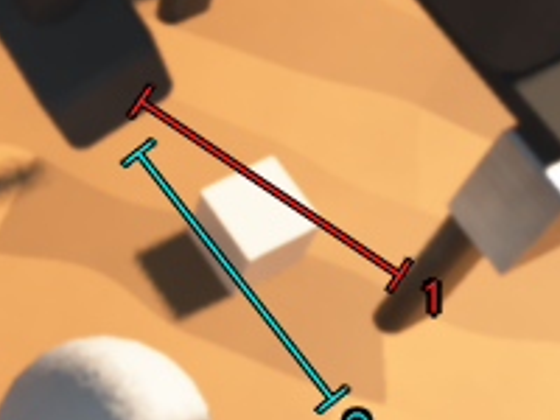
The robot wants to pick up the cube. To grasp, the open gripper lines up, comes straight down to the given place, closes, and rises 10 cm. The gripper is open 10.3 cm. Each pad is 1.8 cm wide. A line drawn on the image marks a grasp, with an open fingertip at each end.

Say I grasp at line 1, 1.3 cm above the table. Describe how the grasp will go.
It slips out as the fingers close.
